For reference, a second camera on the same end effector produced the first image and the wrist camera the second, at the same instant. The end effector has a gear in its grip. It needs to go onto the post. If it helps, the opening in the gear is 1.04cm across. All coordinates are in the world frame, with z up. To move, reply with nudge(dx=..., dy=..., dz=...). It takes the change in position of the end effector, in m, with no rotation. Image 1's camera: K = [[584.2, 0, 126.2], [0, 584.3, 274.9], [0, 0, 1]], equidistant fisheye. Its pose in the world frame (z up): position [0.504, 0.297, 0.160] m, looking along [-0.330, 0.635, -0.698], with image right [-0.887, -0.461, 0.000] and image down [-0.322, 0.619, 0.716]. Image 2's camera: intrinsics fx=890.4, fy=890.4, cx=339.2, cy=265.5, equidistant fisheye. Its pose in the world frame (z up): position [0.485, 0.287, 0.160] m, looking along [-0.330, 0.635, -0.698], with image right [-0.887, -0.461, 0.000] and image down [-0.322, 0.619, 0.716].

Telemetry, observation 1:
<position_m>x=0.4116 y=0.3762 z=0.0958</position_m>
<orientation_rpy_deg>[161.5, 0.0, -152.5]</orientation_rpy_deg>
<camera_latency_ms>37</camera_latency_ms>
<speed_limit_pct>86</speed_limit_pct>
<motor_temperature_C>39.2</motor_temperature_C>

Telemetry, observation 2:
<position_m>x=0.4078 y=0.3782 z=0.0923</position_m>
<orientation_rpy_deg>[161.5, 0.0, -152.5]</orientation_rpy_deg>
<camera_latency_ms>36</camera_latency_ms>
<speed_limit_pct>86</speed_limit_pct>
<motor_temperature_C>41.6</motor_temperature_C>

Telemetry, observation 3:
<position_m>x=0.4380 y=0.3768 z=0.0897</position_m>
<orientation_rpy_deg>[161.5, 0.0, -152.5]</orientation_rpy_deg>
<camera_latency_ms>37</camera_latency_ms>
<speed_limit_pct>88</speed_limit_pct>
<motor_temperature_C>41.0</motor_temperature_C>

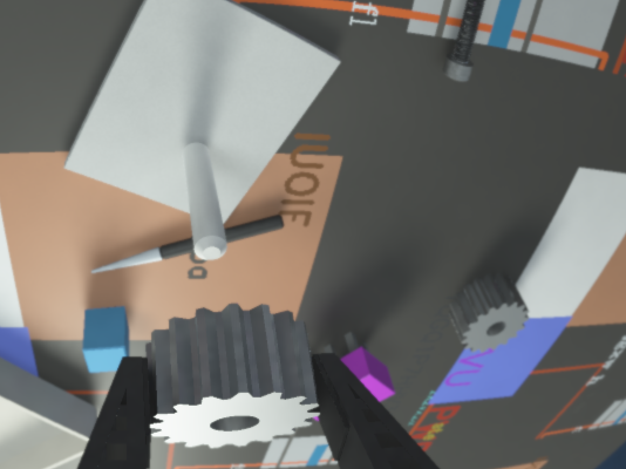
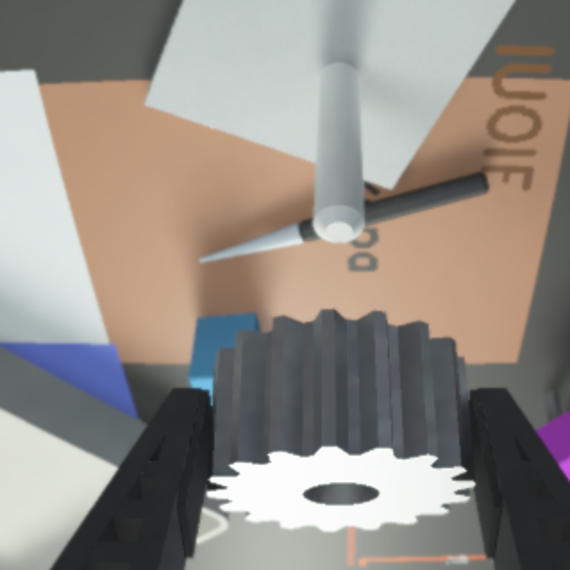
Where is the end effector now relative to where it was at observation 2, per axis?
x=0.0302 y=-0.0014 z=-0.0026
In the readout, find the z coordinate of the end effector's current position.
0.0897
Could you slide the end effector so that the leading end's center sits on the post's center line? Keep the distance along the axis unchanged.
nudge(dx=-0.0010, dy=0.0022, dz=0.0000)
